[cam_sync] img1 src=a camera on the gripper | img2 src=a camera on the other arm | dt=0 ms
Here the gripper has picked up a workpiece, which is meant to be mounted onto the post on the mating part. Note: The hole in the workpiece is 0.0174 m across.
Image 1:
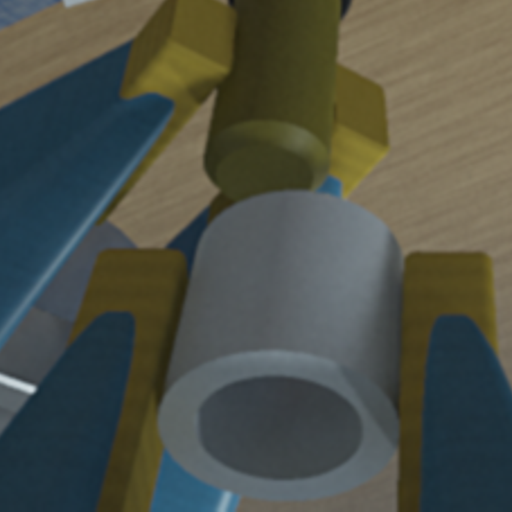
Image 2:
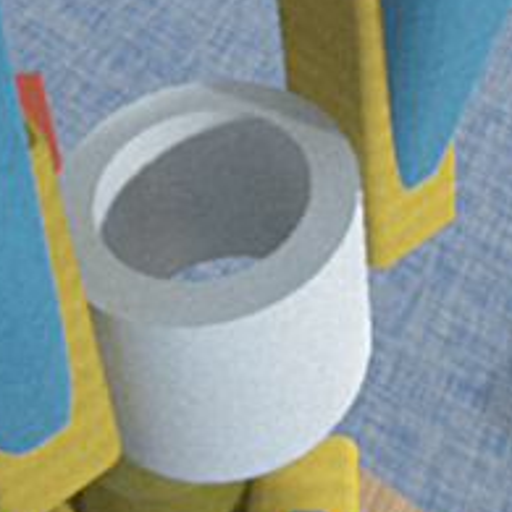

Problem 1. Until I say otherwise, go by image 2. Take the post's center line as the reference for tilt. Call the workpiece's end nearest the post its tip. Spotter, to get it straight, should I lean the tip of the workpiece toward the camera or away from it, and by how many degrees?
Away from the camera, 3°
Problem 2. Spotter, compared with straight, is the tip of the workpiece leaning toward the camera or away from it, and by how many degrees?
Toward the camera, 3°
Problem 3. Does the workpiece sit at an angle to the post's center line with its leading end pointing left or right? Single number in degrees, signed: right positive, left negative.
3
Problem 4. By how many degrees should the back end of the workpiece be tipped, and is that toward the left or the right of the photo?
3°, toward the right.
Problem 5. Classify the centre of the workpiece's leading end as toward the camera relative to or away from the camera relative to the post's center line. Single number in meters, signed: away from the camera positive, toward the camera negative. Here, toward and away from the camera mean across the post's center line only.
-0.001
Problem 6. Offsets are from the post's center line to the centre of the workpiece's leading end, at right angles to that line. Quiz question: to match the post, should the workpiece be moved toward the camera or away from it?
Away from it
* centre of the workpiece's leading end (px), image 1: (301, 263)
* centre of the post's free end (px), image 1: (264, 177)
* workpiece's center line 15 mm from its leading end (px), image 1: (283, 393)
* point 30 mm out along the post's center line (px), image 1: (227, 450)
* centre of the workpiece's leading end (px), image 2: (227, 340)
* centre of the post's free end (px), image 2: (158, 394)
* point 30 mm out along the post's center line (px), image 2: (131, 166)
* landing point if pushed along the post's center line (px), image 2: (231, 397)
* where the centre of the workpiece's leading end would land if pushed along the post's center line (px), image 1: (306, 198)
